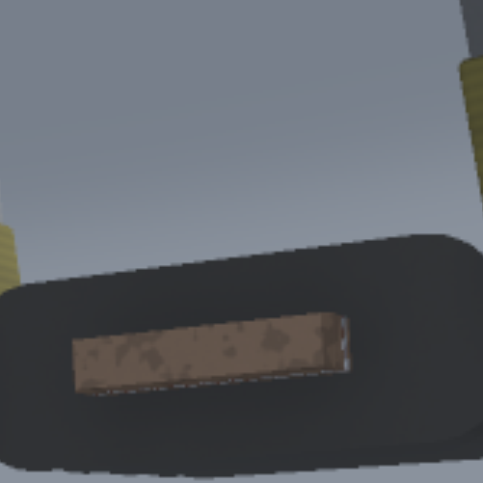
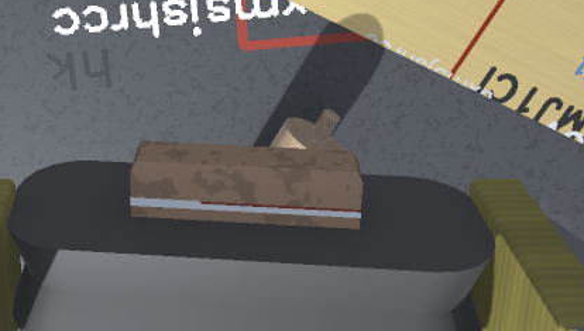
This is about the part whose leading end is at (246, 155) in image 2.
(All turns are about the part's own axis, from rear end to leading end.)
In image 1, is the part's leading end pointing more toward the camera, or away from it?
Toward
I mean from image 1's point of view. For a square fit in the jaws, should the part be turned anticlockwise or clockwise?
Anticlockwise
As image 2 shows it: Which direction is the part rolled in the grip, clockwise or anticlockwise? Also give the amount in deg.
Clockwise, 6 deg
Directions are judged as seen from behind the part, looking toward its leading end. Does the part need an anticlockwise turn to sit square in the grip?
No
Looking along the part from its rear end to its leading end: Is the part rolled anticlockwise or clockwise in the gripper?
Anticlockwise
